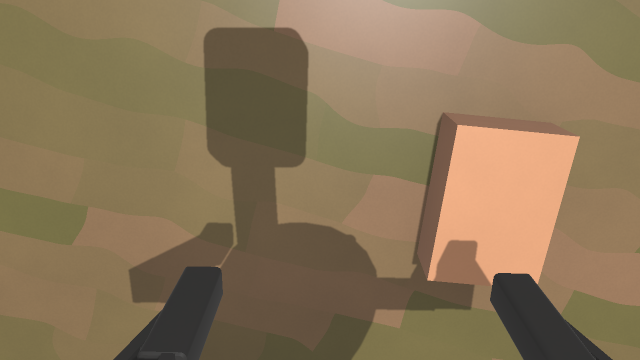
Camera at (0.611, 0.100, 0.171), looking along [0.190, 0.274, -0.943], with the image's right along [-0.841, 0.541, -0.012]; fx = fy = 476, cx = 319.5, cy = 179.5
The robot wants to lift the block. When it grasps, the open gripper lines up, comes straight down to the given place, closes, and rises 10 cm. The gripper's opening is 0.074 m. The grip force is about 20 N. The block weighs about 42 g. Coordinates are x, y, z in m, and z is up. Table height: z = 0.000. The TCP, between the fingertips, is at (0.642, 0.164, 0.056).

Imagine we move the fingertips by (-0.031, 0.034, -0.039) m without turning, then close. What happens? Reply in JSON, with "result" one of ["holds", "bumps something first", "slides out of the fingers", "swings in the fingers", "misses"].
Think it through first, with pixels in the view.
Open fingertips: (369, 252) and (575, 257)
Their height above the table: 0.017 m
Way in: clear.
The fingers overlap it by 0.003 m from their tips.
Width at the pads: 0.040 m
Once gripped, the pads press on it about 5° from head-on.
Weight: about 42 g
Center of mass: (489, 201), 0.018 m horizontally from the middle of where it's gripped
The pads can hold that.
Answer: {"result": "holds"}

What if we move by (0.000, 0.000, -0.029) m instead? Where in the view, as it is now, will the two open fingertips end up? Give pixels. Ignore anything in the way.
(240, 235) and (462, 239)
